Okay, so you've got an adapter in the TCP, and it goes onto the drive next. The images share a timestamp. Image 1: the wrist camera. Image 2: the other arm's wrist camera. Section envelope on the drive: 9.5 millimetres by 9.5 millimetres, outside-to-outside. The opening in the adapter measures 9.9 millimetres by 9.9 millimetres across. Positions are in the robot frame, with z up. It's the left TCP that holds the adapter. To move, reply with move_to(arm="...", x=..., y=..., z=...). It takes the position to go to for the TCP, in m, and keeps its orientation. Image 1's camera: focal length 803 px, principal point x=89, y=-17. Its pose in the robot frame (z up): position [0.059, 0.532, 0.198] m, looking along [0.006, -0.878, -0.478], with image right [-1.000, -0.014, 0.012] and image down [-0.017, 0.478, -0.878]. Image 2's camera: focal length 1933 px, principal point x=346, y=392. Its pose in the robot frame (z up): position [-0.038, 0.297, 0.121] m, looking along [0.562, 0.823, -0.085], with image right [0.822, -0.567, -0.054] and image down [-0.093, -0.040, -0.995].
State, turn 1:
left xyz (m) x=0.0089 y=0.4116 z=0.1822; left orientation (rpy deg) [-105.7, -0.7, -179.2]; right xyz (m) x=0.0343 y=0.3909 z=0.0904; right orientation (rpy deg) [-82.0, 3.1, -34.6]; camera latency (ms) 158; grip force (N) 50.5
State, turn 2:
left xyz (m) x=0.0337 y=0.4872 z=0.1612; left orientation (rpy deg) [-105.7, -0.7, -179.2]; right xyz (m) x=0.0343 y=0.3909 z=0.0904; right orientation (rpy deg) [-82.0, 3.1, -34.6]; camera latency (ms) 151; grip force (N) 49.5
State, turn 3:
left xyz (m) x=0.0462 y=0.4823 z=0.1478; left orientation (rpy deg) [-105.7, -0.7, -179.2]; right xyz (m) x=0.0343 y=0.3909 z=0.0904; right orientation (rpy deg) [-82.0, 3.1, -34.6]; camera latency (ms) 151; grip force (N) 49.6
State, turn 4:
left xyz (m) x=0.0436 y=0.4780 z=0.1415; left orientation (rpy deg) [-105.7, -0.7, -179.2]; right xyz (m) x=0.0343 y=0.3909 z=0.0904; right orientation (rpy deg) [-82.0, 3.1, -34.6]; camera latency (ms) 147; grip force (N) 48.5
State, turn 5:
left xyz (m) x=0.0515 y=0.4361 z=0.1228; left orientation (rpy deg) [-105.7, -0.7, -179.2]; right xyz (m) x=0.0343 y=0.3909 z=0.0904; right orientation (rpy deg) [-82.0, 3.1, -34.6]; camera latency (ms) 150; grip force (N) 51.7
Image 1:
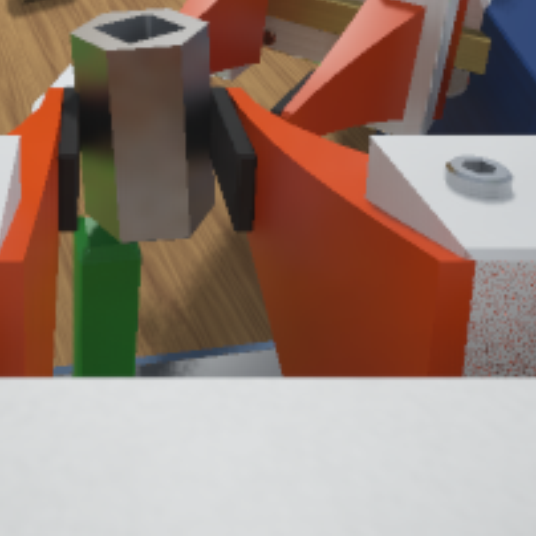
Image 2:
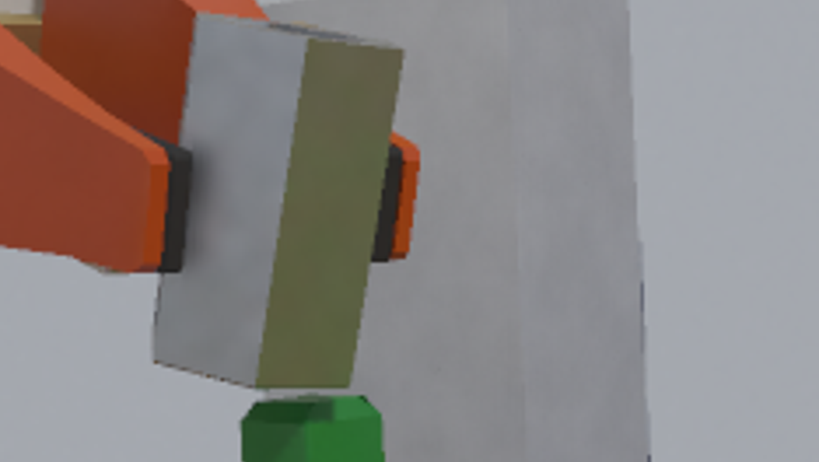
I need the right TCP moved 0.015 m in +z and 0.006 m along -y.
move_to(arm="right", x=0.0343, y=0.3849, z=0.1054)
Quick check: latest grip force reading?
51.7 N
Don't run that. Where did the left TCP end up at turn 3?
x=0.0462 y=0.4823 z=0.1478
